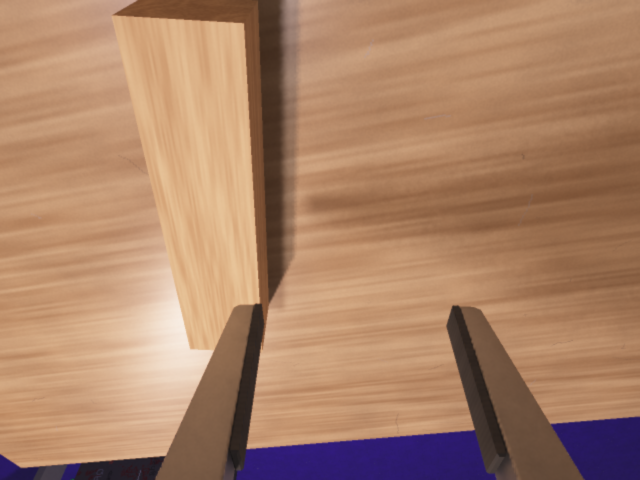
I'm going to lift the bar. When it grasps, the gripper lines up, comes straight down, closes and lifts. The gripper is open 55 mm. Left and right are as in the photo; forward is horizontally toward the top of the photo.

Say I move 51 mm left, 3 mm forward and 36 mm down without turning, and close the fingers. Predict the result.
It's held firmly, and lifts cleanly.
